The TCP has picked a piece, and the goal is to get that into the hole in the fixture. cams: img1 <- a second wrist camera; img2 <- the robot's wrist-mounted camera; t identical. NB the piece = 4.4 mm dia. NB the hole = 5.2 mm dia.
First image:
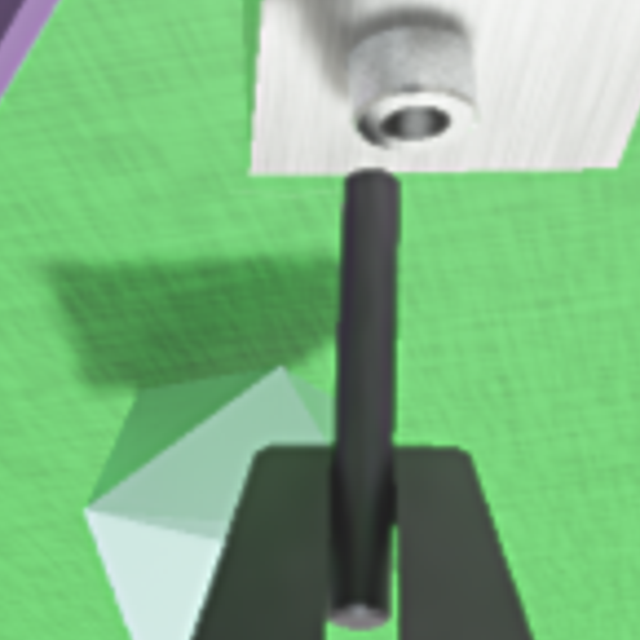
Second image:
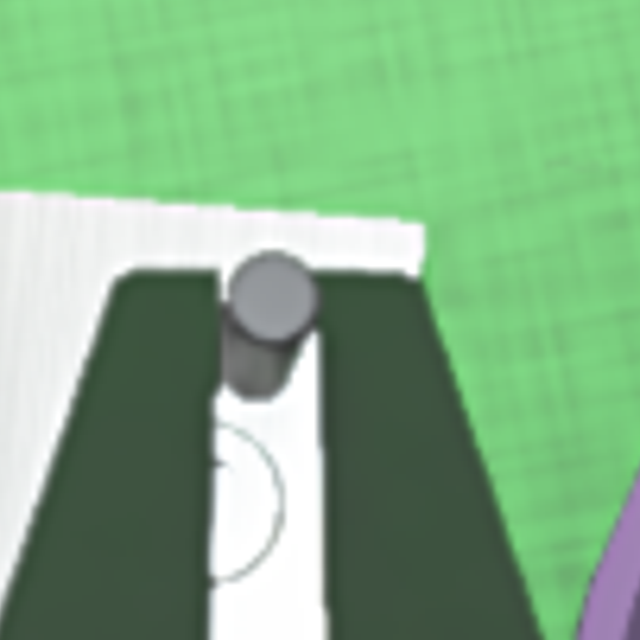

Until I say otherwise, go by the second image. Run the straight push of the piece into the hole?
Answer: No. Swing the piece's back end 5 degrees to the left, pivoting on its leading end. Shift the piece 3.2 mm to the left and 7.4 mm toward the bottom of the picture. Then push it straight in.
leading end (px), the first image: [371, 179]
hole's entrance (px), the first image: [416, 123]
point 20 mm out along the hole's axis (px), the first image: [438, 383]
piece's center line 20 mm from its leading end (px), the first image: [364, 432]
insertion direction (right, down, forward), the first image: [-0.05, -0.90, 0.44]
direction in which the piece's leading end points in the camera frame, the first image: [0.04, -0.90, 0.44]
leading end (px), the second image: [255, 364]
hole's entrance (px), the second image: [199, 500]
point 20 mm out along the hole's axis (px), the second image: [163, 481]
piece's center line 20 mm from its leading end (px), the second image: [265, 328]
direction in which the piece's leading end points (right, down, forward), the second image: [0.00, 0.20, 0.98]
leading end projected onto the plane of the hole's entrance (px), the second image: [256, 365]
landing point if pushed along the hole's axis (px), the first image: [371, 175]
